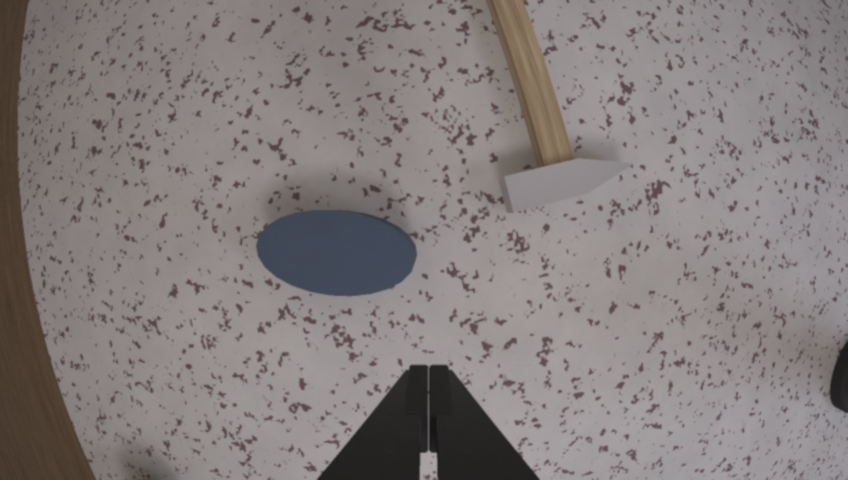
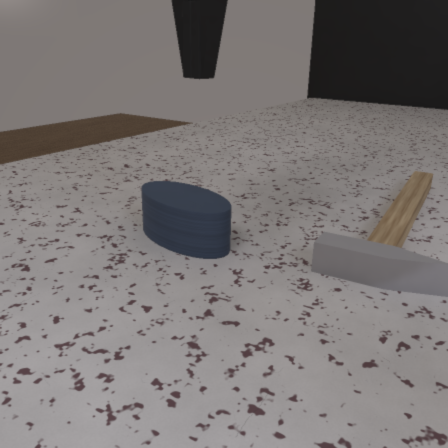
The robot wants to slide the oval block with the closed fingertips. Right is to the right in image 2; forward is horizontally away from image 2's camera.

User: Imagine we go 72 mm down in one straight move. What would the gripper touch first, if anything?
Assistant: Nothing
